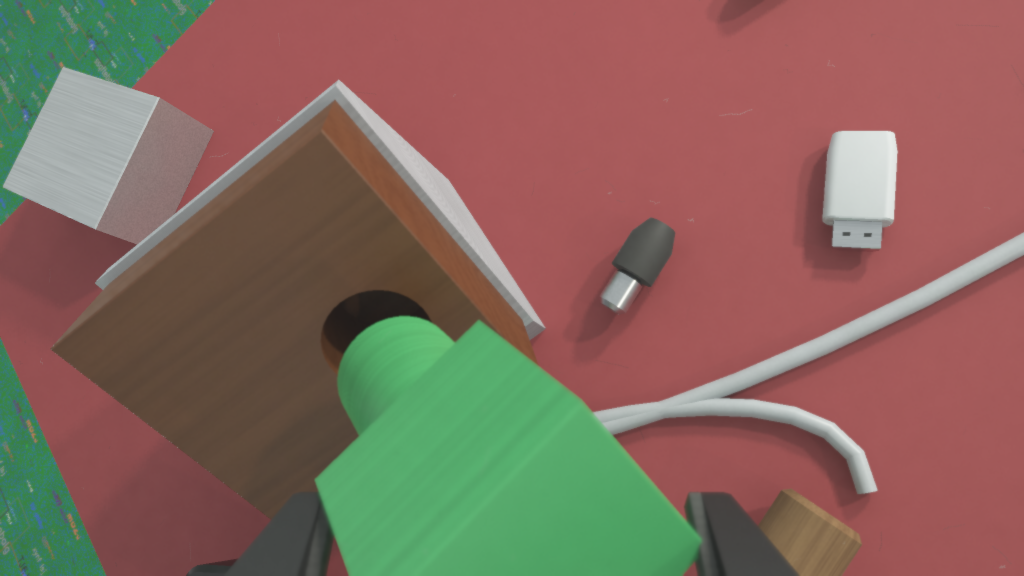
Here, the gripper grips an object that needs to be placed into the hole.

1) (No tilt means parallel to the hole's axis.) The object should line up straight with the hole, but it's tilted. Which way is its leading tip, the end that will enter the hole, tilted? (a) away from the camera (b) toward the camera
a
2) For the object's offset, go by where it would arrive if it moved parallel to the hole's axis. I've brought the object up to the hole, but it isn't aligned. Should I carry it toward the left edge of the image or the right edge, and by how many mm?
The left edge, 4.9 mm
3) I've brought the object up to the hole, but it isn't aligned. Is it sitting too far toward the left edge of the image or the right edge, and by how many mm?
The right edge, 4.9 mm
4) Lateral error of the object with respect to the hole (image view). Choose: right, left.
Right
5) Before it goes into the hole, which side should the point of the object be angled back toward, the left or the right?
It should be angled back toward the right.
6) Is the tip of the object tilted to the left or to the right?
The tip is tilted to the left.
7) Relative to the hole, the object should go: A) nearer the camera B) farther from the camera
B
